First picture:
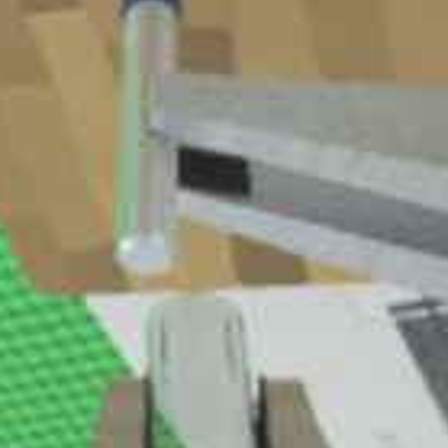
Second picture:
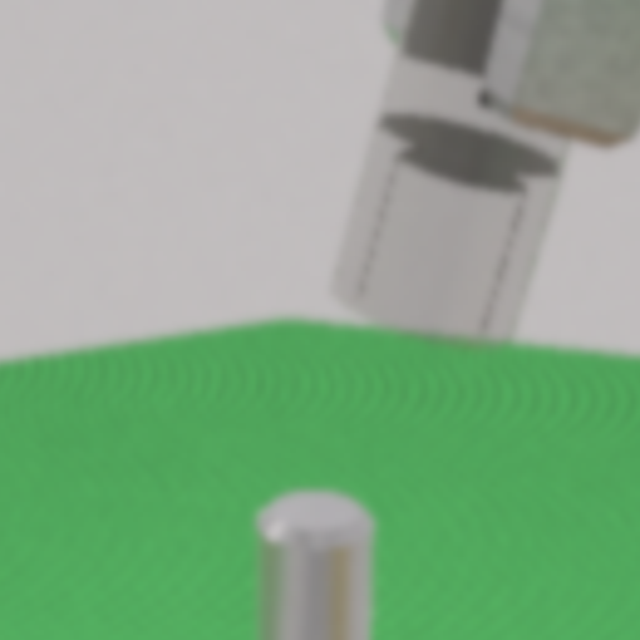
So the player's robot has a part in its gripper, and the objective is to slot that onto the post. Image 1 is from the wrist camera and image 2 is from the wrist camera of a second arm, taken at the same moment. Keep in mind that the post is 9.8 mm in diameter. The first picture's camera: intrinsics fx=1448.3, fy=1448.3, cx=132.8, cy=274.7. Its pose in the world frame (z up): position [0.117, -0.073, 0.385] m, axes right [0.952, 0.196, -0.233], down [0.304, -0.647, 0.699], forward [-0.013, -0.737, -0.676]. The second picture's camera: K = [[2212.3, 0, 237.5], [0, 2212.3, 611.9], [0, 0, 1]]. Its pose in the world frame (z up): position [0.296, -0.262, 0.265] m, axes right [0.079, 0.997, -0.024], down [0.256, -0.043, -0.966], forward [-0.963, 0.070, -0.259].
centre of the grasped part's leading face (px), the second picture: [421, 313]
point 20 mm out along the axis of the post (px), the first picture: [145, 357]
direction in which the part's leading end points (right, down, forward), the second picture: [-0.24, 0.88, 0.42]
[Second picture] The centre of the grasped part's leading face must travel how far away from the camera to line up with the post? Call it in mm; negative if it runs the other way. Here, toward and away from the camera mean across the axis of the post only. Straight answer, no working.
+4.9
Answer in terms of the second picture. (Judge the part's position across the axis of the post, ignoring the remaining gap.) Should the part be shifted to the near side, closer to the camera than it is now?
No
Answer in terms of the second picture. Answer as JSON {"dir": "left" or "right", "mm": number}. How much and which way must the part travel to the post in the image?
{"dir": "left", "mm": 8.1}
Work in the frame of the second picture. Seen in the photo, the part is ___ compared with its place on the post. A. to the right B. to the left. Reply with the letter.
A
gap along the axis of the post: 19.4 mm
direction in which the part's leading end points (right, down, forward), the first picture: [-0.01, -0.57, 0.82]
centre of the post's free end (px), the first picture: [147, 259]
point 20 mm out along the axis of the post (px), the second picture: [319, 282]
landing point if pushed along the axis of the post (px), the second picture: [412, 538]
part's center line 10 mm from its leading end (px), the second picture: [457, 189]
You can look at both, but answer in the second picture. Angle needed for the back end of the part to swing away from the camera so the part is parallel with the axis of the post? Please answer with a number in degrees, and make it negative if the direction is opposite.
-3
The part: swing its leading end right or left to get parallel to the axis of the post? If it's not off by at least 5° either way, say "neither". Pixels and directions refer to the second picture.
right
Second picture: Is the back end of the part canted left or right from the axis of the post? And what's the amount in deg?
right, 13°
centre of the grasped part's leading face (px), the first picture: [194, 329]
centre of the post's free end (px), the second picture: [315, 510]
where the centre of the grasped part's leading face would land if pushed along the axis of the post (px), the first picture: [193, 235]
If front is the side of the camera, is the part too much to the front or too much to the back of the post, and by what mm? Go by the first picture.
Too much to the front, 5.8 mm.
